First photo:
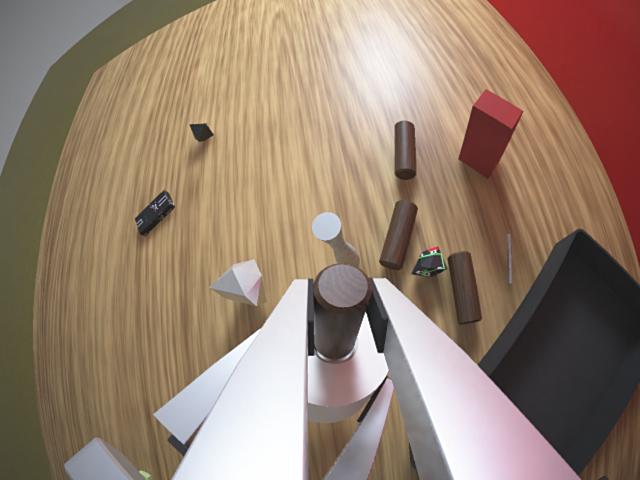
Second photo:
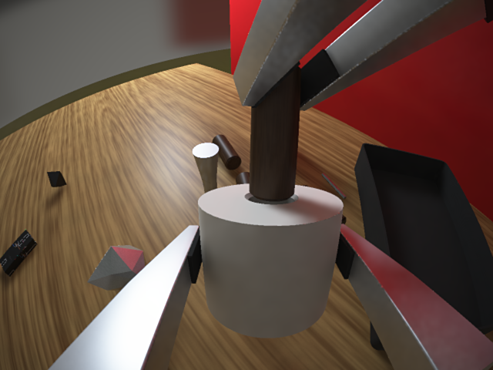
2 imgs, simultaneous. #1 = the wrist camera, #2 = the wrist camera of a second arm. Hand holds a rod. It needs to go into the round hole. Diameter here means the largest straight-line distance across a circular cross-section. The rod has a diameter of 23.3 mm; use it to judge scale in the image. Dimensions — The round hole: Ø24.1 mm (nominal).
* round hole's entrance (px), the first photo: [334, 341]
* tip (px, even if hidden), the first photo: [334, 341]
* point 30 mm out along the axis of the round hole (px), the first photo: [339, 317]
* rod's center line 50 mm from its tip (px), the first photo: [340, 302]
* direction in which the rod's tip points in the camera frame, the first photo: [-0.01, 0.62, 0.78]
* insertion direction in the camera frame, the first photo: [-0.03, 0.68, 0.73]
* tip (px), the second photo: [271, 194]
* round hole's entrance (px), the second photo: [271, 196]
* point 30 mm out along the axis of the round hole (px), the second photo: [272, 137]
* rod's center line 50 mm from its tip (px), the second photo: [276, 95]
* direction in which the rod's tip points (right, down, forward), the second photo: [-0.02, 0.96, 0.29]
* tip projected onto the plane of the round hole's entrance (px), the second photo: [271, 196]
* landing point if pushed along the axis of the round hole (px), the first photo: [334, 341]
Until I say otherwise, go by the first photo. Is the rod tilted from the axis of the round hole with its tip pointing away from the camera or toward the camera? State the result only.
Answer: away
